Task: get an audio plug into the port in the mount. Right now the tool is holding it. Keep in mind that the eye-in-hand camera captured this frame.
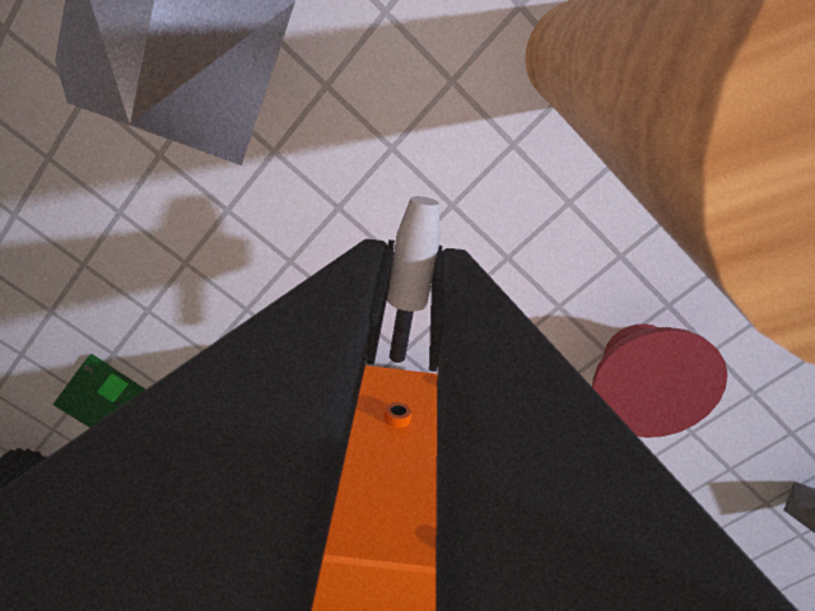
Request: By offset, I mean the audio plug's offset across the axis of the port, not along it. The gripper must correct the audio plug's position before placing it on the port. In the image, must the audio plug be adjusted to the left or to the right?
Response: To the right
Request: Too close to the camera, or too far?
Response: Too close.
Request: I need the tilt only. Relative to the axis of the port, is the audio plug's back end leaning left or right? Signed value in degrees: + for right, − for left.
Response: 3
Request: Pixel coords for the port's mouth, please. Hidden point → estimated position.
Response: x=398, y=410
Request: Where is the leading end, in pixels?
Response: x=396, y=359
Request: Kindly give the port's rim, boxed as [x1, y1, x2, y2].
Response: [390, 405, 406, 415]
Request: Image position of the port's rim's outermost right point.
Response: x=406, y=411
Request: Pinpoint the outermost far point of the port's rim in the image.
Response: x=398, y=405
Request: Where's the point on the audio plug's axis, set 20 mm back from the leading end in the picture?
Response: x=411, y=274
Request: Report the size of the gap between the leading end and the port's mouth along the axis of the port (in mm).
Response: 16.2
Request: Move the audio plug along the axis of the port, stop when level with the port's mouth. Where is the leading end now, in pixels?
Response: x=390, y=419
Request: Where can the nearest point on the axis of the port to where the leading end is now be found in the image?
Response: x=405, y=351
